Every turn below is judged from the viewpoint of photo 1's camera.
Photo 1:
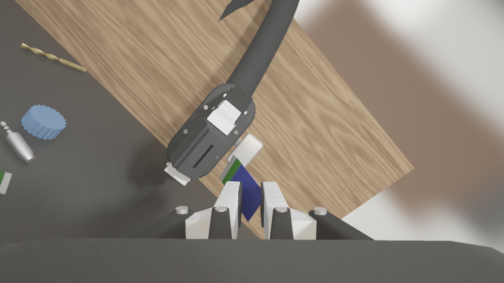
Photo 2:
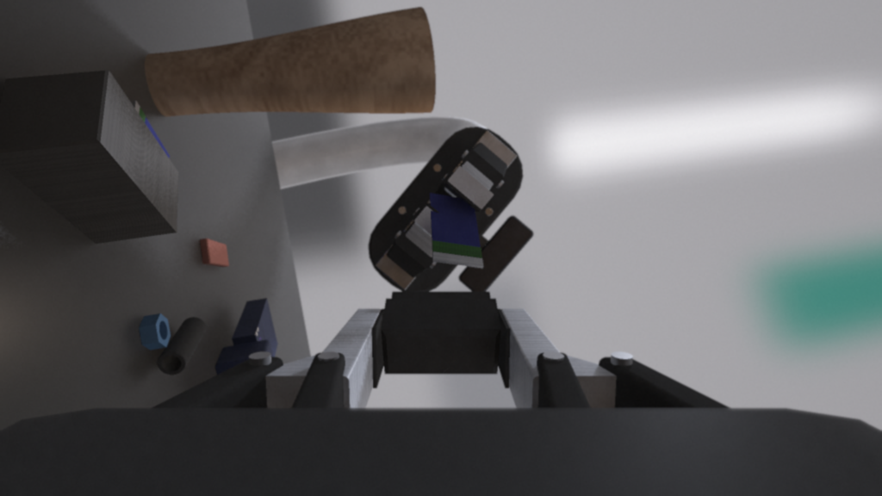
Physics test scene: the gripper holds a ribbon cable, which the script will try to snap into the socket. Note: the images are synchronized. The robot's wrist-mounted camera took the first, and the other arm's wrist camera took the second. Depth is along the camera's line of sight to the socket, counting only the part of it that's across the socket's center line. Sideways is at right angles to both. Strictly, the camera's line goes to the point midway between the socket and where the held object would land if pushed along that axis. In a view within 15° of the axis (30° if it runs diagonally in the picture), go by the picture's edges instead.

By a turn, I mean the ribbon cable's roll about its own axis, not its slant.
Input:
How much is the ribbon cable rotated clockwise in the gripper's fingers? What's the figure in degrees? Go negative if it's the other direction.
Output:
+36
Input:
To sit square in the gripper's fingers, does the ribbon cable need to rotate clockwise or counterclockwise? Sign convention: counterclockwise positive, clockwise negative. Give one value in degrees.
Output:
+36
